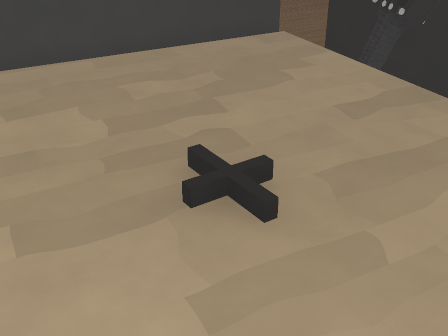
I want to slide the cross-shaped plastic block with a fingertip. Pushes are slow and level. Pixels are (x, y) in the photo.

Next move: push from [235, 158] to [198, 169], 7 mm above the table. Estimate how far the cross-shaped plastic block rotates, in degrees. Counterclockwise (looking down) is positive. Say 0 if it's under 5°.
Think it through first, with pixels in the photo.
In the photo, it goes mostly left.
The center of mass is at [229, 180].
The push's line passes above the center of mass.
Pushing left, above the center of mass, turns it counterclockwise.
Answer: 20
